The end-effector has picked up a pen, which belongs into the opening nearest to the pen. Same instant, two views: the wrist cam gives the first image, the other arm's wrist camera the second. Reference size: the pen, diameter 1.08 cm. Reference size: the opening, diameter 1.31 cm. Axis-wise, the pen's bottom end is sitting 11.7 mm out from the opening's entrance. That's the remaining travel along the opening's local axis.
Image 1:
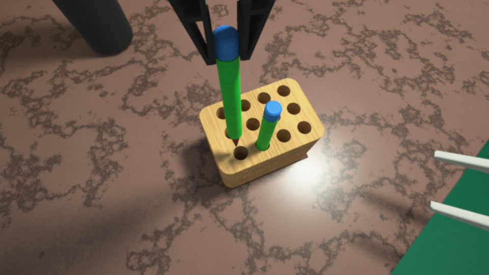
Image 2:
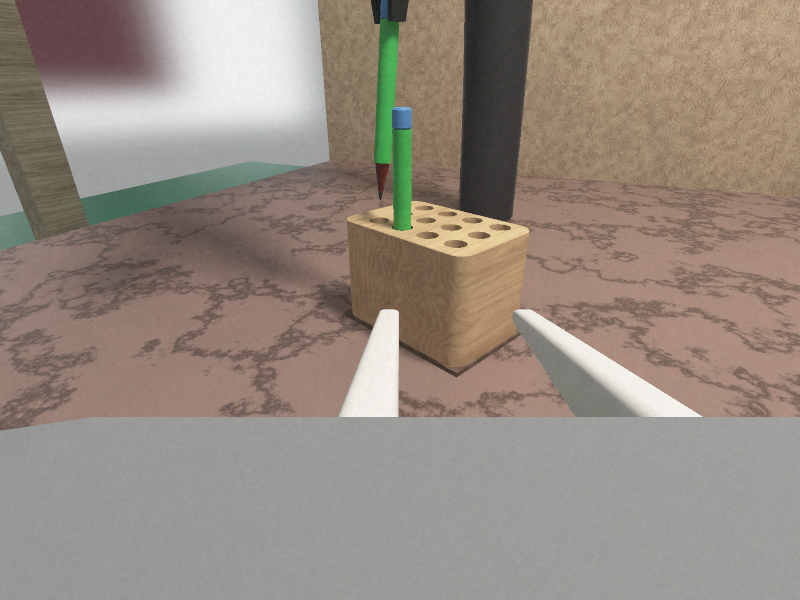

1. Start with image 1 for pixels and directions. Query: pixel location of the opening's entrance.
(240, 152)

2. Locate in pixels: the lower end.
(236, 146)

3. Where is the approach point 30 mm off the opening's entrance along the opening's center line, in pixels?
(241, 140)

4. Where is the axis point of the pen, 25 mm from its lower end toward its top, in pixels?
(234, 131)

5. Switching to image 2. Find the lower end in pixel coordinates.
(380, 200)

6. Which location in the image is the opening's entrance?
(379, 220)

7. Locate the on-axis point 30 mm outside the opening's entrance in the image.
(378, 172)

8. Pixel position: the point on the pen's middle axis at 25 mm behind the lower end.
(382, 159)

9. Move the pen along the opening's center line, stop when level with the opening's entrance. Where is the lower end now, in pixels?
(380, 218)

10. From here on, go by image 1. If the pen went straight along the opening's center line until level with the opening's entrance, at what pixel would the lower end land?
(236, 150)

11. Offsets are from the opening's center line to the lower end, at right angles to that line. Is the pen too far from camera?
Yes

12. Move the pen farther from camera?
No

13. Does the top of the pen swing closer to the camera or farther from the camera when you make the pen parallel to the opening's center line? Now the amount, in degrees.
6° closer

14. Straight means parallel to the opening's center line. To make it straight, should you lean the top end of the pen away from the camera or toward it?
toward

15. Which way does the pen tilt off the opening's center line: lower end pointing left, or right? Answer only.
right

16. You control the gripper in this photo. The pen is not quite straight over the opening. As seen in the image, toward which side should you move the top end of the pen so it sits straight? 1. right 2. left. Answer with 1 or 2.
1

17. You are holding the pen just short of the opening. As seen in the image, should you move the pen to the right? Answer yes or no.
Yes
